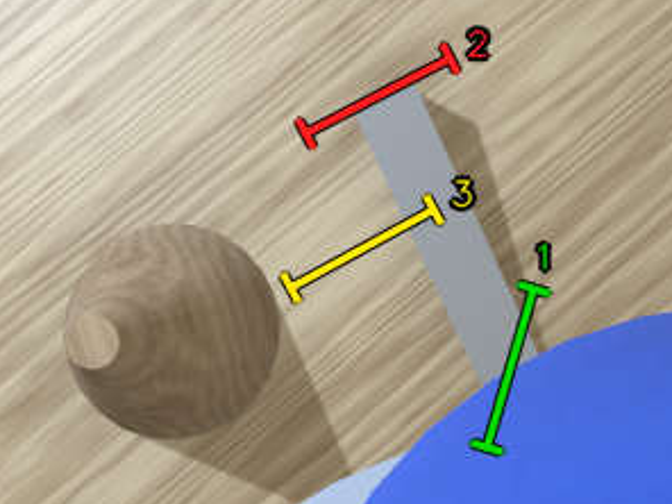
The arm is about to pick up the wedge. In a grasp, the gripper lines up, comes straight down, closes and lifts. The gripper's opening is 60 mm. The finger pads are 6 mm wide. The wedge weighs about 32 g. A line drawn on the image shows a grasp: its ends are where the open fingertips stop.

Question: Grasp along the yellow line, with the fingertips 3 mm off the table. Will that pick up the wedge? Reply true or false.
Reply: false
